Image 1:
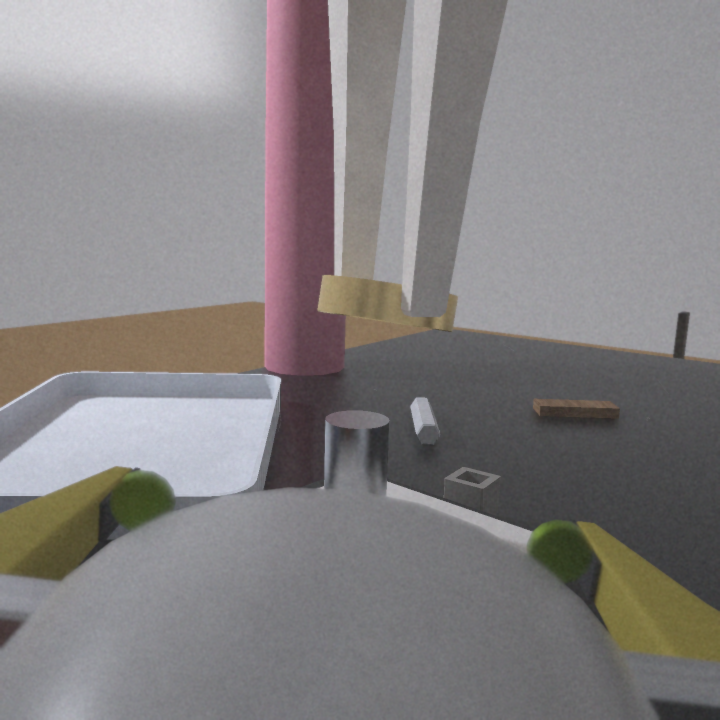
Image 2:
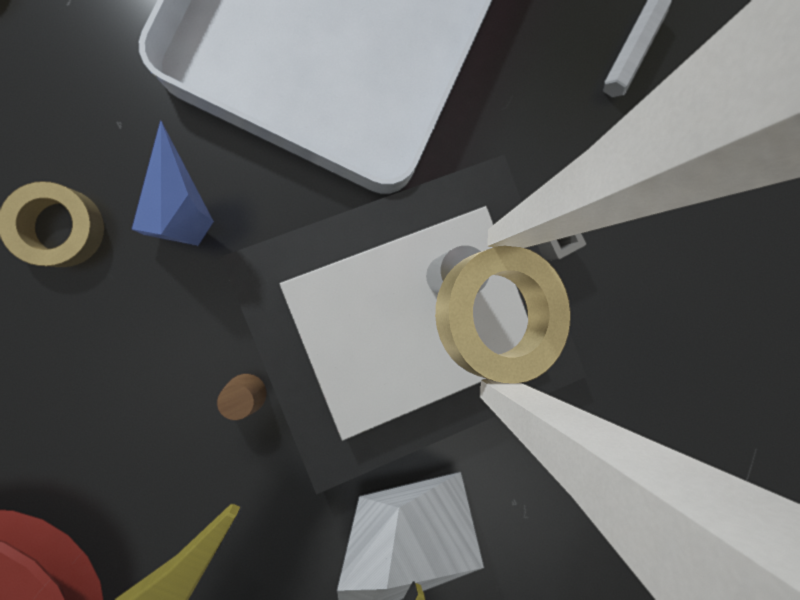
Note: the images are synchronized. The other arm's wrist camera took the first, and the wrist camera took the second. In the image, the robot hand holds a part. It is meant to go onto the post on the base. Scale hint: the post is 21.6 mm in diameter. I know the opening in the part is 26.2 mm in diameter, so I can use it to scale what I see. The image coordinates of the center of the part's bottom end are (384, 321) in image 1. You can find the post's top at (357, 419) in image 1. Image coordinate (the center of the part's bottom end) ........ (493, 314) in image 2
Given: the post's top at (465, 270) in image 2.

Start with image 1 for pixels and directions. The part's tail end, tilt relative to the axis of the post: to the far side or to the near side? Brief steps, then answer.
If it were straight, the part would be seen about 82° from end-on
It's seen about 90° from end-on
Its tail end leans 90 - 82 = 8° to the far side, so its leading end points to the near side
Final answer: far side
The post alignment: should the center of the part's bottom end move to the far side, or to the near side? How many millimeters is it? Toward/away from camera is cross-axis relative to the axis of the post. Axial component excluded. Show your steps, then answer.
Image 1: leading end at (384, 321), post at (357, 419)
Image 2: leading end at (493, 314), post at (465, 270)
Let g be the gap along the axis, d the offset away from image 1's camera, and s the offset to the right in image 1
s ≈ 7.7 mm
In image 1 it looks 29.7 mm out along the axis: 0.96 g + 0.29 d - 0.01 s = 29.7
In image 2 it looks 16.3 mm across the axis (down is positive): -0.71 d + 0.7 s = 16.3
Solving: g = 35.7 mm, d = -15.4 mm
Final answer: far side, 15.4 mm
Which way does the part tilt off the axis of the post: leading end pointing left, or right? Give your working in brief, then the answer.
Leading end at (384, 321)
10 mm back along its center line: (389, 289)
If it were straight, that would be at (385, 288)
The difference has a component of 4.1 px right
At about 3.32 px/mm, that's 4.1 / 3.32 = 1.2 mm
Its tail end leans asin(1.2 / 10) = 7° that way, so its leading end points left
Final answer: left
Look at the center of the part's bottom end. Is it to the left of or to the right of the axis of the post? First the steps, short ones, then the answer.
Leading end at (384, 321), post at (357, 419)
Gap along the axis ≈ 35.6 mm
Pushed straight on, it lands at (380, 434)
Its miss has a component of 23.7 px right
Scale that way ≈ 3.07 px/mm
Offset = 23.7 / 3.07 = 7.7 mm
Final answer: right
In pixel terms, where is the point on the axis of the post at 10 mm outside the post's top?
(358, 390)
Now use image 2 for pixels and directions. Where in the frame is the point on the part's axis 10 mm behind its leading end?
(510, 313)
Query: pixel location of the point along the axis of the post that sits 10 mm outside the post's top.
(472, 268)
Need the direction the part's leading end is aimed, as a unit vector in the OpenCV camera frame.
[-0.28, 0.07, 0.96]
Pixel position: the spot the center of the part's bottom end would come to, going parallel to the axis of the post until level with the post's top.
(463, 311)
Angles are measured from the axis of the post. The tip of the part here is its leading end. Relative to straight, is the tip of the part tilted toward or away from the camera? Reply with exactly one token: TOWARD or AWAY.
TOWARD
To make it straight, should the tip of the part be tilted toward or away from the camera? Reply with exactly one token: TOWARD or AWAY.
AWAY
